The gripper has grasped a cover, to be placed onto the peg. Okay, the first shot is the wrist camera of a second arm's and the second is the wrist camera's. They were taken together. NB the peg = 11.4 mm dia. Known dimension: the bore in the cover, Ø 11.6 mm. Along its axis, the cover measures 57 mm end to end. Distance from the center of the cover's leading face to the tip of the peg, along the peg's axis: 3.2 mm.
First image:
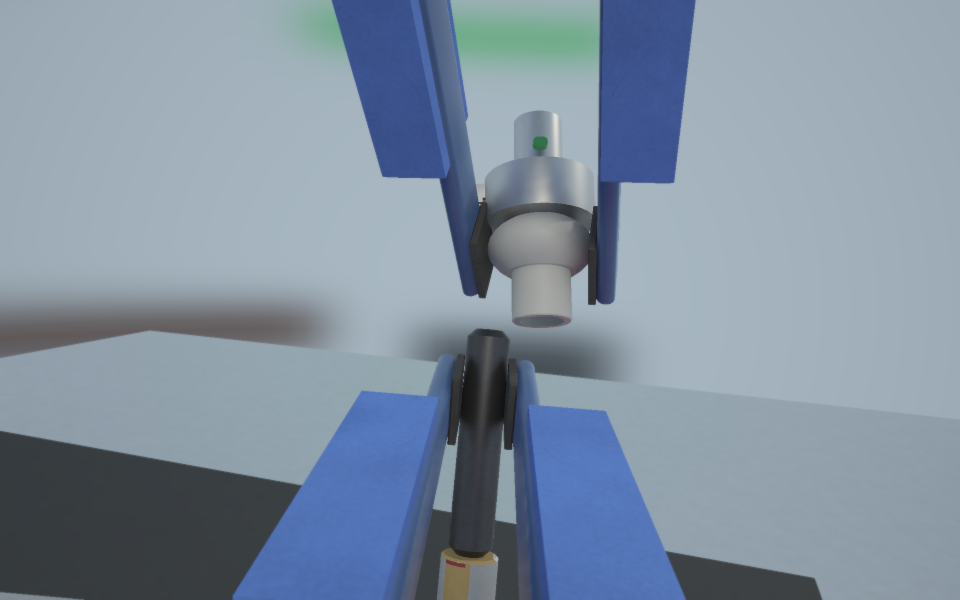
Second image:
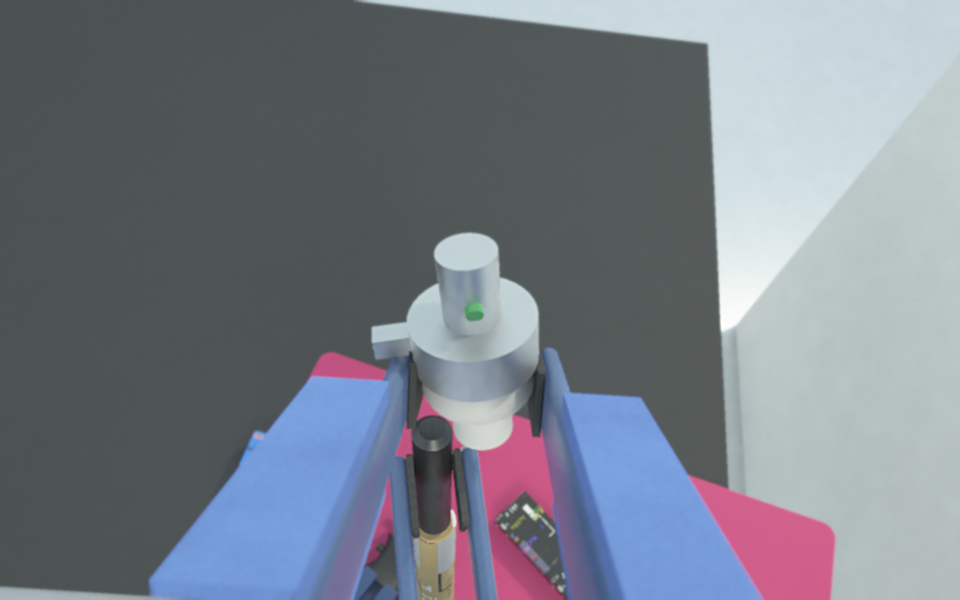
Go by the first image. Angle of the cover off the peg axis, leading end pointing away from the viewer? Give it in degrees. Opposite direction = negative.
-8

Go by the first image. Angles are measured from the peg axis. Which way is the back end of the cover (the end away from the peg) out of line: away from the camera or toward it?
Away from the camera

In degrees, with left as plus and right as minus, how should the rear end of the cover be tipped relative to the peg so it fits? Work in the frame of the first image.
-5°

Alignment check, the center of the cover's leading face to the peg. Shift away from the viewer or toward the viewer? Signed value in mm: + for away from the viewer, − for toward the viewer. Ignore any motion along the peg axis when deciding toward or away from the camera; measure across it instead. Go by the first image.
3

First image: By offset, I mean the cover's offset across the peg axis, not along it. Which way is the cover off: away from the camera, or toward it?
toward
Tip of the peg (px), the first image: (489, 330)
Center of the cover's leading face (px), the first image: (542, 321)
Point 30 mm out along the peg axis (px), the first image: (499, 219)
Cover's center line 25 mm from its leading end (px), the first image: (540, 231)
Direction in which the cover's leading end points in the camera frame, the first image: [0.00, 0.97, -0.26]
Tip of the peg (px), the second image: (431, 428)
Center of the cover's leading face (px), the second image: (483, 426)
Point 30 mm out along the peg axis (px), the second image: (430, 360)
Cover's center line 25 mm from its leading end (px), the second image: (476, 360)
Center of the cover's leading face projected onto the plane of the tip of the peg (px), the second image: (482, 433)
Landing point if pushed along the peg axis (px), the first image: (541, 333)
